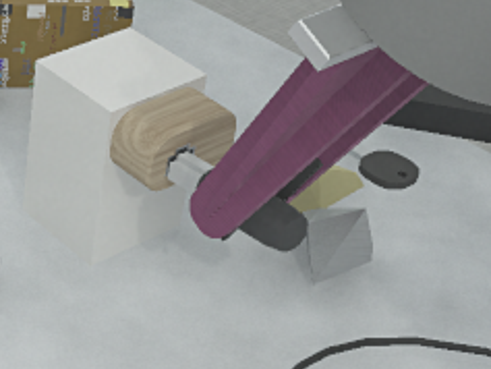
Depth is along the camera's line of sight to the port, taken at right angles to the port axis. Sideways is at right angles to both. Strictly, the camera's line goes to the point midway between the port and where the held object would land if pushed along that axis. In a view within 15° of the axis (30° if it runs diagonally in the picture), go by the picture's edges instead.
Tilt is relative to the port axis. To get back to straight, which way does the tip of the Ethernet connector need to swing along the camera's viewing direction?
Toward the camera
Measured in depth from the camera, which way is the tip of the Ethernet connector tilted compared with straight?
Away from the camera
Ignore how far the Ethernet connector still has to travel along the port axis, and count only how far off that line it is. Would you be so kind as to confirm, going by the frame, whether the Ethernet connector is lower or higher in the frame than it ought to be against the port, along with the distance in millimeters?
Lower, 1.7 mm
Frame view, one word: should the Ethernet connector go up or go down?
up
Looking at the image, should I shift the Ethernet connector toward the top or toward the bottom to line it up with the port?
Shift it toward the top of the image.
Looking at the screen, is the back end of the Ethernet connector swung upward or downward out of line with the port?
upward
